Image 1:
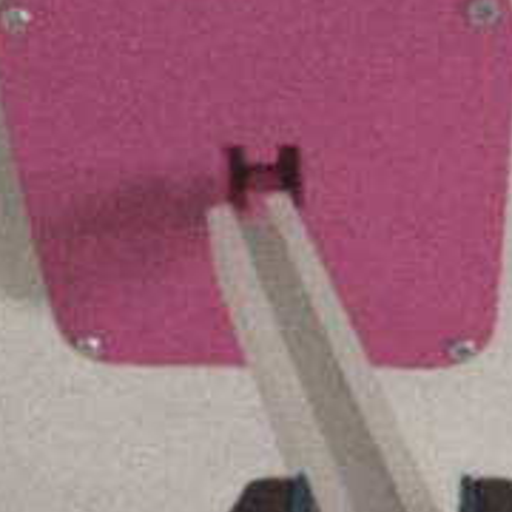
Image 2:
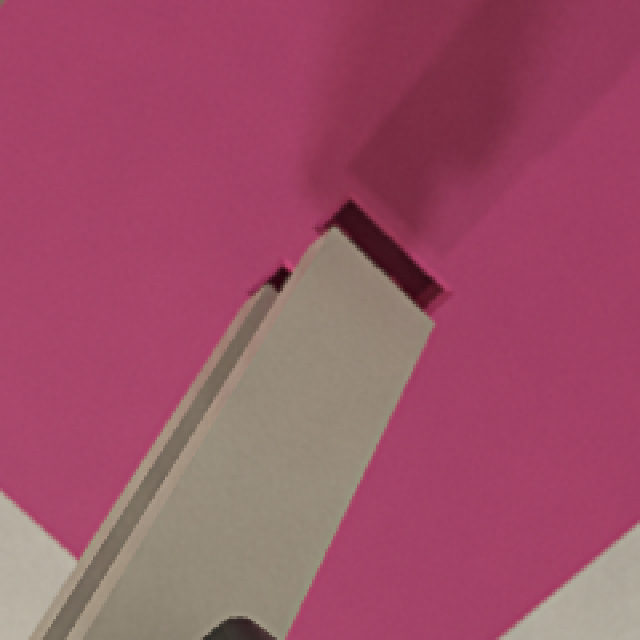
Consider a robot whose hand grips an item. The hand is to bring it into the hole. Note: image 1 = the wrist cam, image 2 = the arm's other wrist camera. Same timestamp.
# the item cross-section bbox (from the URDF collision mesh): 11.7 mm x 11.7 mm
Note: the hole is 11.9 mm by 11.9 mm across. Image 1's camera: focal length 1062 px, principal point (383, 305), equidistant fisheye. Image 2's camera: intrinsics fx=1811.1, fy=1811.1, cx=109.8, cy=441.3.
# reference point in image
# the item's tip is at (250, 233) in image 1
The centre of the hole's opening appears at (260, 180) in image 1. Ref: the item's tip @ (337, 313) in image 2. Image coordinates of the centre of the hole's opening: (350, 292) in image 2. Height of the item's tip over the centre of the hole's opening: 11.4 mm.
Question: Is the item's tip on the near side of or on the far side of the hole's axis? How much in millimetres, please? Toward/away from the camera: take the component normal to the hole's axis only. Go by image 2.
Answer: Near side, 1.3 mm

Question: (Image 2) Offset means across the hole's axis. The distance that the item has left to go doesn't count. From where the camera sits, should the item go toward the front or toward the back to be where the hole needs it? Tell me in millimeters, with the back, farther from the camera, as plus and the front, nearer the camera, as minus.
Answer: +1.3 mm

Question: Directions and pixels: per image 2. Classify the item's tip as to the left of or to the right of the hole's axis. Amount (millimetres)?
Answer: Left, 0.9 mm

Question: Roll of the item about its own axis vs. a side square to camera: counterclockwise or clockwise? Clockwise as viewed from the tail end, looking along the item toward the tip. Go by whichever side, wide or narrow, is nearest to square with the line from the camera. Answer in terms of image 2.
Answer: Clockwise

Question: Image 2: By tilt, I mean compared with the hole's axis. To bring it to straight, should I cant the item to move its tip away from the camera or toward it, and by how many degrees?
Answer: Tip away from the camera, 15°

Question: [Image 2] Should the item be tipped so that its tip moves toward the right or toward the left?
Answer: Its tip should move toward the left.

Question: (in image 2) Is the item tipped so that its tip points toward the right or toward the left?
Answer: Its tip points toward the right.
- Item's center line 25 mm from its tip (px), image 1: (297, 346)
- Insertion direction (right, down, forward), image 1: [0.01, -0.66, 0.75]
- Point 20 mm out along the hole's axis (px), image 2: (344, 361)
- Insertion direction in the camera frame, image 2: [0.15, -0.35, 0.92]
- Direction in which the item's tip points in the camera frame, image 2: [0.37, -0.55, 0.75]
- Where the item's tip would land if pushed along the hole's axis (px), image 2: (341, 277)
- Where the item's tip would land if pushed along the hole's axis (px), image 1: (258, 188)
